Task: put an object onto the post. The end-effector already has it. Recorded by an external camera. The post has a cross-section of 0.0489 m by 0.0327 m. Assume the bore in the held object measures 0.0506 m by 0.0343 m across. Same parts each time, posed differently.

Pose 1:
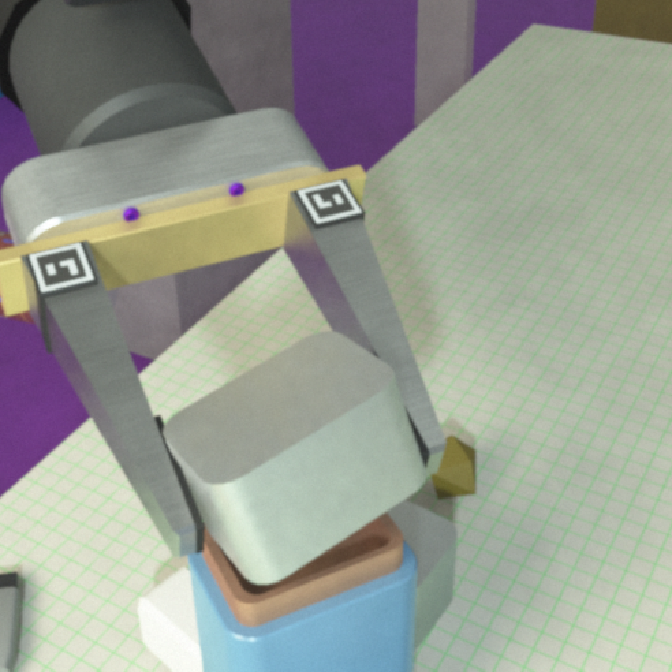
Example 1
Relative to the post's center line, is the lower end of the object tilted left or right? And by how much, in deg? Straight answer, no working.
right, 16°
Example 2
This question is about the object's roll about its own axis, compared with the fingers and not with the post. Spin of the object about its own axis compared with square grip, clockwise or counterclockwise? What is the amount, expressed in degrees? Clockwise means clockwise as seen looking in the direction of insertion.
counterclockwise, 6°
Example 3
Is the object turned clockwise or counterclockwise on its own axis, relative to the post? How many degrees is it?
counterclockwise, 5°
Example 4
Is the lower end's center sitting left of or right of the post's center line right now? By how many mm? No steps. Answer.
right, 4 mm
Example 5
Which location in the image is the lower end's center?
(314, 499)

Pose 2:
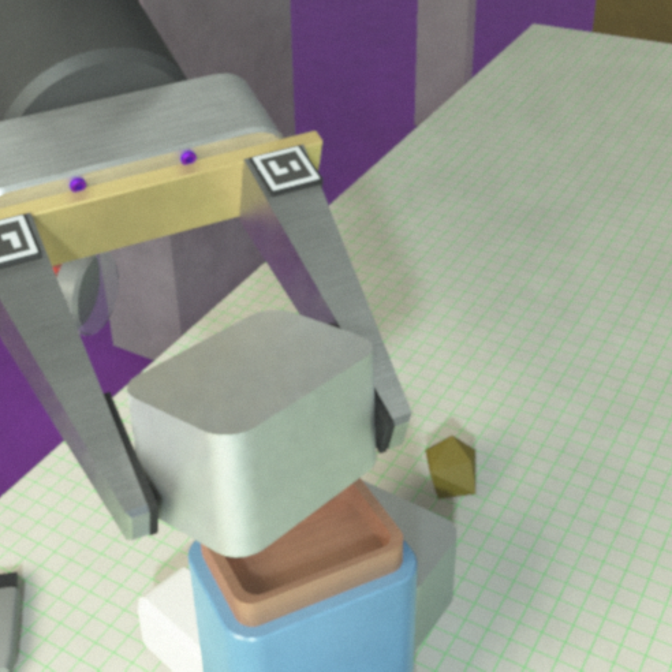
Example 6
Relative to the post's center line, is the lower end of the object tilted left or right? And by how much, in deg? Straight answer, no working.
right, 1°
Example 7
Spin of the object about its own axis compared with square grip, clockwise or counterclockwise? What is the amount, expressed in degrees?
counterclockwise, 24°
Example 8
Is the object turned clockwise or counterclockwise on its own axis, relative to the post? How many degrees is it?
counterclockwise, 23°
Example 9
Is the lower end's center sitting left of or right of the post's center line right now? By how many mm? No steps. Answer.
left, 9 mm
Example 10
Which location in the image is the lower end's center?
(261, 479)

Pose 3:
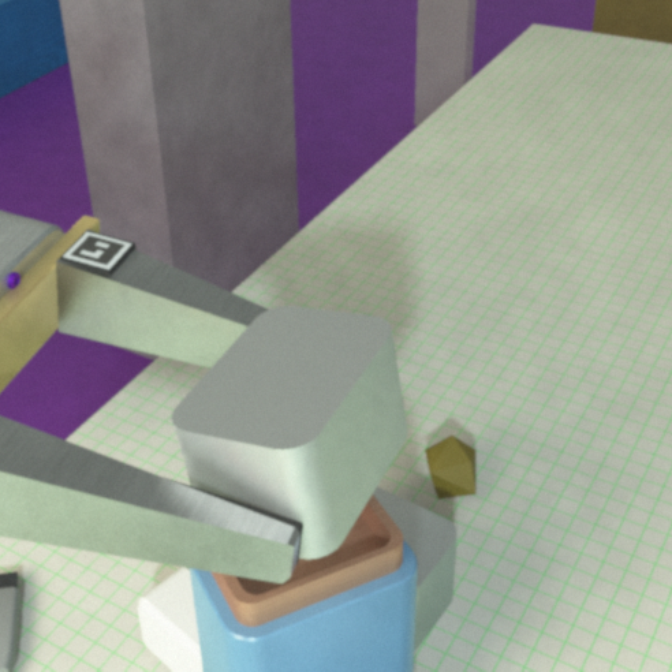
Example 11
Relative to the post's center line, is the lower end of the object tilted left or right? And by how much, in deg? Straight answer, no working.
right, 8°
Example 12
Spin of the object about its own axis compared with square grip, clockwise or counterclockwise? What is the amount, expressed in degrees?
clockwise, 9°
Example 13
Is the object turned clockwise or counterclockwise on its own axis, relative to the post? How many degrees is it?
counterclockwise, 37°
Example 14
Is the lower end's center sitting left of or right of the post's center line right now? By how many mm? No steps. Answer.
right, 3 mm
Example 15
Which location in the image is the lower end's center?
(307, 474)

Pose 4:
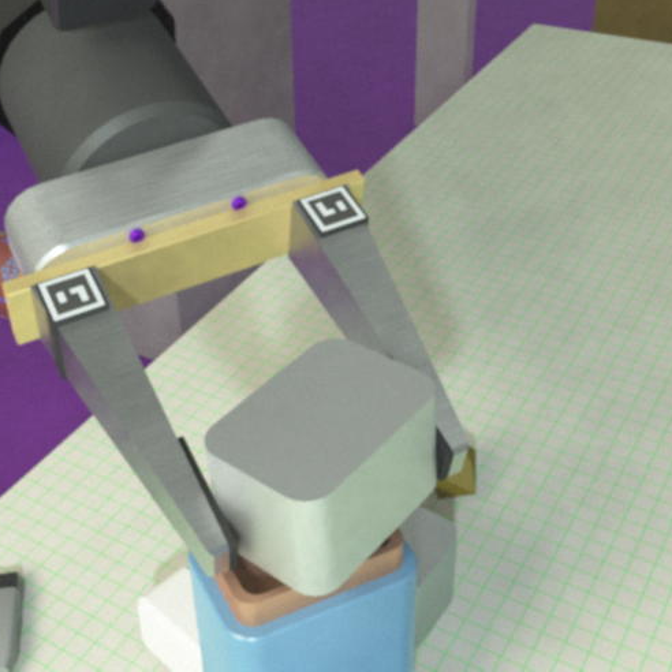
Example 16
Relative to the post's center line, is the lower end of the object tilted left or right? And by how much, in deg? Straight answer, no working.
right, 2°
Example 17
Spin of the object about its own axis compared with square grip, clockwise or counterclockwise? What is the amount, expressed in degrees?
counterclockwise, 23°
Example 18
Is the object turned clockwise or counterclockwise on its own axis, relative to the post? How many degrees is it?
counterclockwise, 24°
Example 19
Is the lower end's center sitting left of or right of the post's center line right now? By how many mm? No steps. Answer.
right, 8 mm
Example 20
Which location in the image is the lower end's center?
(329, 505)

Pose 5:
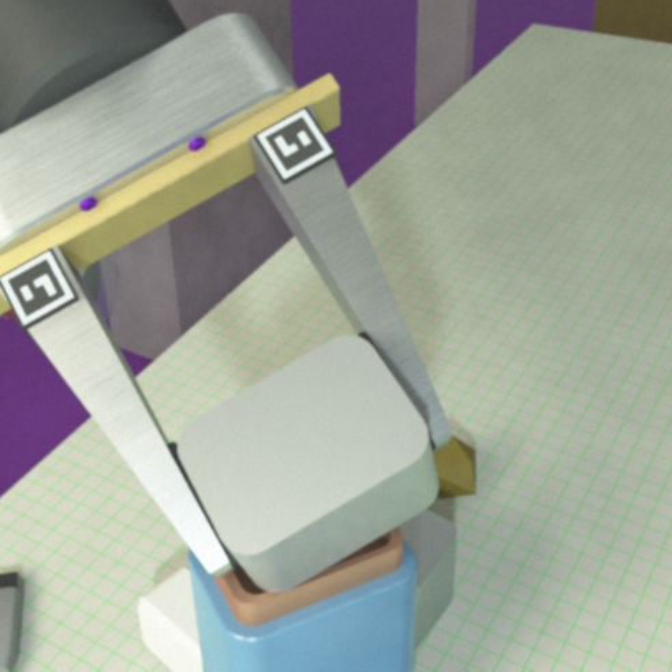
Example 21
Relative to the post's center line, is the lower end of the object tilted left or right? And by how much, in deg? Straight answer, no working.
right, 9°
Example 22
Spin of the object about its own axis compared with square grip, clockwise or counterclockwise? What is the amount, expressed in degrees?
0°
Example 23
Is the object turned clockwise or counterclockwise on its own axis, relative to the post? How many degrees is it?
0°
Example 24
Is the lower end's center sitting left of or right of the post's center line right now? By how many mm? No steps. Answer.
right, 6 mm
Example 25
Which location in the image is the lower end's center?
(322, 487)

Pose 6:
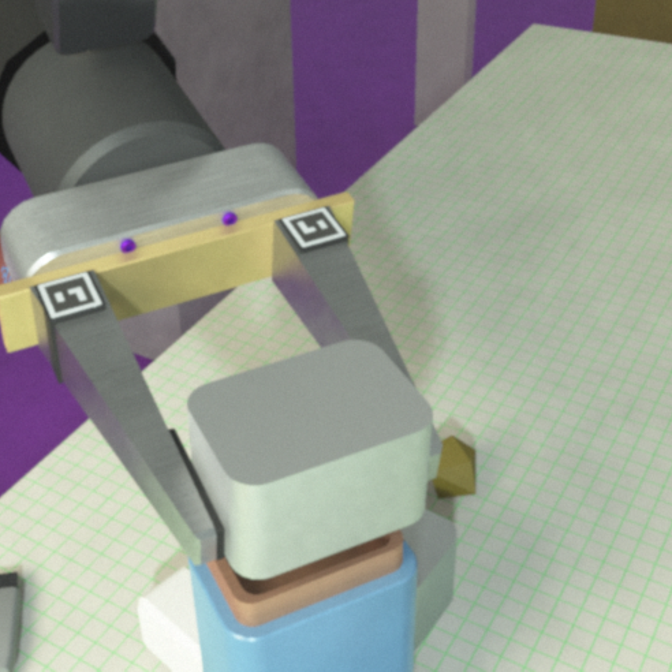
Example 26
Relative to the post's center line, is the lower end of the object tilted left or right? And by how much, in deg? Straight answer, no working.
left, 2°
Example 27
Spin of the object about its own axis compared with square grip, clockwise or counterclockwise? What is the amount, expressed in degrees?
0°
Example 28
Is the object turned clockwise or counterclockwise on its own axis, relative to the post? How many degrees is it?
0°
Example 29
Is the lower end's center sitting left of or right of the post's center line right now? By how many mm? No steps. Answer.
right, 3 mm
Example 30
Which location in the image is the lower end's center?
(308, 499)

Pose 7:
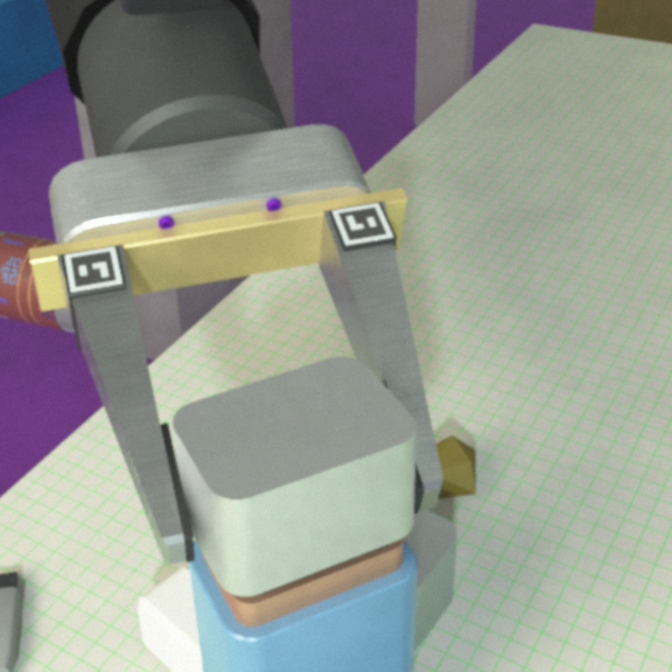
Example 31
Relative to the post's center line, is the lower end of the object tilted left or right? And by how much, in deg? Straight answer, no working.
0°
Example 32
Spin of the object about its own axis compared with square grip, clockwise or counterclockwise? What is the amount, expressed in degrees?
counterclockwise, 11°
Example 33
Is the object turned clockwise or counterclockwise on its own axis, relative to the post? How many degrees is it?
0°
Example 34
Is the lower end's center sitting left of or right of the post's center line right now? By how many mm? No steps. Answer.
left, 1 mm
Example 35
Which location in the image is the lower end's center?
(297, 517)

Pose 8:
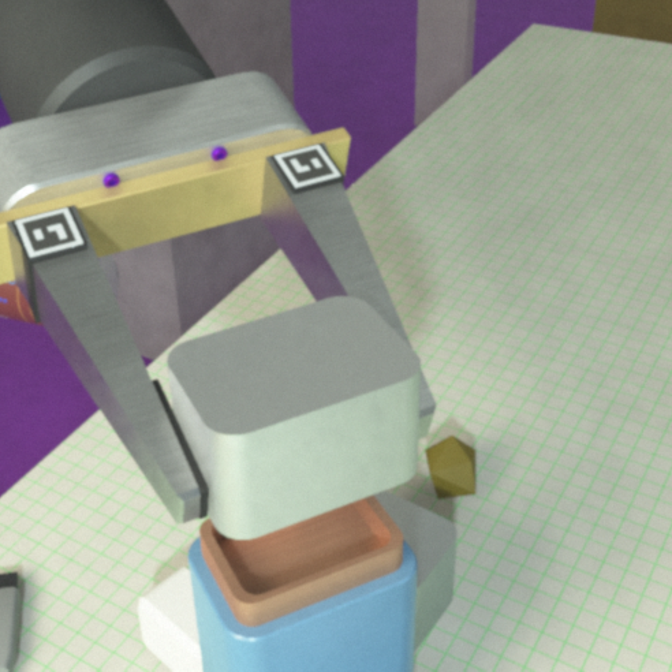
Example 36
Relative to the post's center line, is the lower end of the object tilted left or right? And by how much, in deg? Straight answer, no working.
0°
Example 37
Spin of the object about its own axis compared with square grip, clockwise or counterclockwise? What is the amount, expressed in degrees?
0°
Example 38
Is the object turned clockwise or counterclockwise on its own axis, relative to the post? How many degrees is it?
0°
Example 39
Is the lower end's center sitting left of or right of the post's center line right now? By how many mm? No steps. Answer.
0 mm
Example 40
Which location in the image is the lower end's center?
(296, 461)
